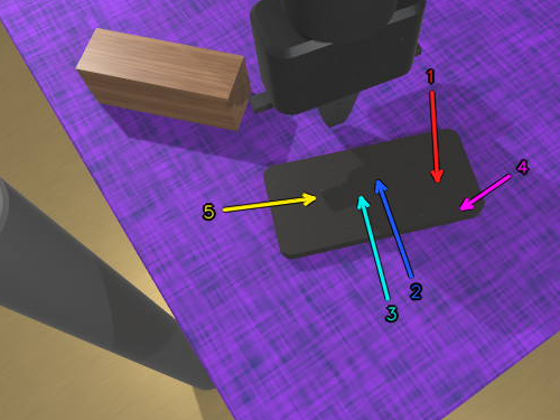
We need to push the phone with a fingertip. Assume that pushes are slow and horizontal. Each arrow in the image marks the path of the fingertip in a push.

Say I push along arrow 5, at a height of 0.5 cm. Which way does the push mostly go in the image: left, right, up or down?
right

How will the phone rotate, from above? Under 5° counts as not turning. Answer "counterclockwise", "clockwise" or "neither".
neither
